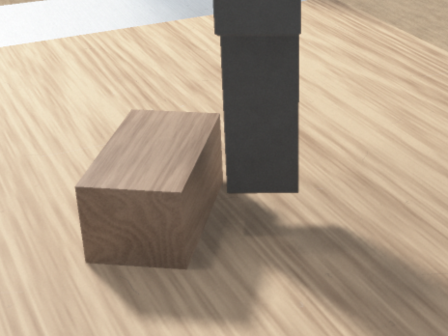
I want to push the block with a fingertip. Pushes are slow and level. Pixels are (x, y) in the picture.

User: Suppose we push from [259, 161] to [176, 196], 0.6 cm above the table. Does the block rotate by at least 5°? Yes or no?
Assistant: Yes
